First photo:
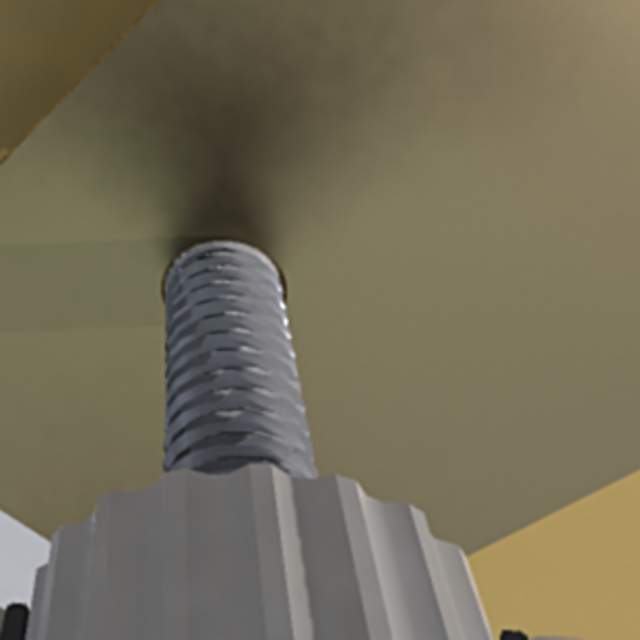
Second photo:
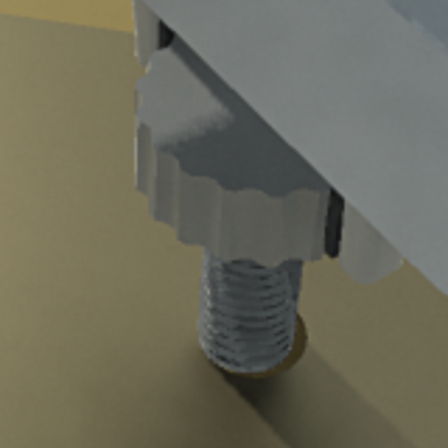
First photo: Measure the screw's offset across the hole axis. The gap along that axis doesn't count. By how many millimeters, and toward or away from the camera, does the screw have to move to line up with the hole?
1.8 mm away from the camera.
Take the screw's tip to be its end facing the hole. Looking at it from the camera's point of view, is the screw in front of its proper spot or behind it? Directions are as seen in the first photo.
front
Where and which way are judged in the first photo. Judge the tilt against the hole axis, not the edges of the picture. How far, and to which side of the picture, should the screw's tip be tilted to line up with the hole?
2° to the right
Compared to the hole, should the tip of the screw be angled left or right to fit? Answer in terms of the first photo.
Right.
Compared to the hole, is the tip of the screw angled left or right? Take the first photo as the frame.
Left.
